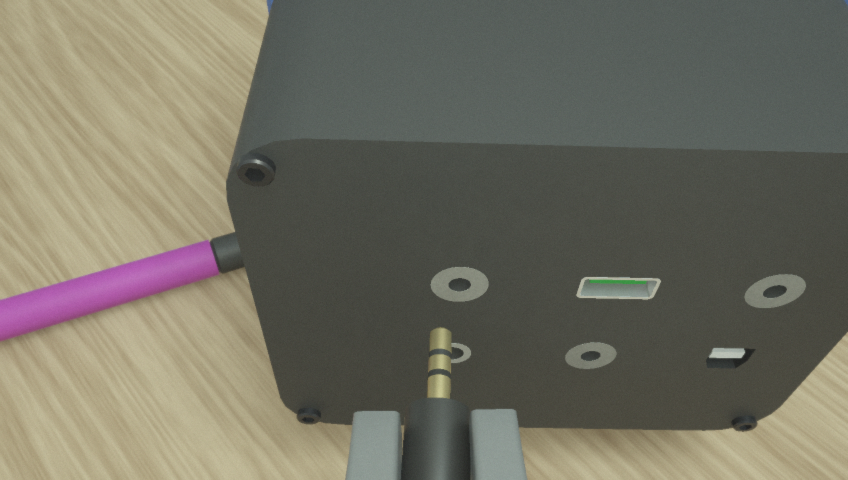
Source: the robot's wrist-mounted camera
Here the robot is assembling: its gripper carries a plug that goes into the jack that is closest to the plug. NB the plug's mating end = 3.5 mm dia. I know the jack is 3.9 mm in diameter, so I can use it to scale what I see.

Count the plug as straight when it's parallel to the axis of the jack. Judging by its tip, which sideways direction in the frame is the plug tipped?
Right
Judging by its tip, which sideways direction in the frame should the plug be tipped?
Left
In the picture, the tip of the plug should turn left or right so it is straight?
left
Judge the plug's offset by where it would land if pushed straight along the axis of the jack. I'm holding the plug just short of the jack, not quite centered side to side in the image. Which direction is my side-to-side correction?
Rightward.
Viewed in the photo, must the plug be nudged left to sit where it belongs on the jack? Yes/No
No
